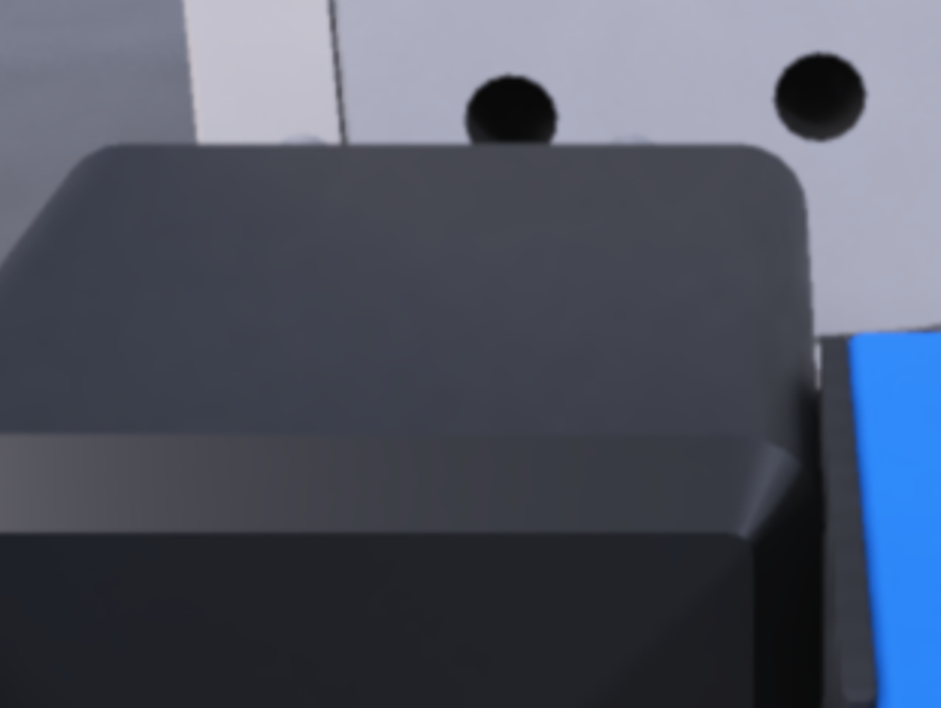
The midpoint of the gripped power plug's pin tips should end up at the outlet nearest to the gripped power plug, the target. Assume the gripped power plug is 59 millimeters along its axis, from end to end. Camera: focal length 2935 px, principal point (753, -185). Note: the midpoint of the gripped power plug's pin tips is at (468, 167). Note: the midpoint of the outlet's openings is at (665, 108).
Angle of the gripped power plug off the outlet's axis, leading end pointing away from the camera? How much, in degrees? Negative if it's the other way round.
-1

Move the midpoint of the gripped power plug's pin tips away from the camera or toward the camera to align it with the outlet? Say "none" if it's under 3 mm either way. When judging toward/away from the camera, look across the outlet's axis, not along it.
none

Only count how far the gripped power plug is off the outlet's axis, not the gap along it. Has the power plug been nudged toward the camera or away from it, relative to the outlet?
Away from it

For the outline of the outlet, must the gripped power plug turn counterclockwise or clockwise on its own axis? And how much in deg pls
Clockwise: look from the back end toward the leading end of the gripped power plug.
Counterclockwise, 3°

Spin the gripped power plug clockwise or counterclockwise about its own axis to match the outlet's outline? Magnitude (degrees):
Counterclockwise, 3°

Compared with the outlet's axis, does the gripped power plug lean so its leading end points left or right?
Right

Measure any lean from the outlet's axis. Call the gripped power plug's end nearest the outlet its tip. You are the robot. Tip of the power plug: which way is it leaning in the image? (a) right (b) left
a
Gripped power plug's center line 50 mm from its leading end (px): (353, 536)
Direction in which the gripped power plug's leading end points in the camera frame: [0.00, -0.19, 0.98]
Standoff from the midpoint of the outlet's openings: 9.0 mm
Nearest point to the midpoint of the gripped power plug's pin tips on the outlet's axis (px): (669, 151)
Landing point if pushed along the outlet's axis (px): (474, 123)
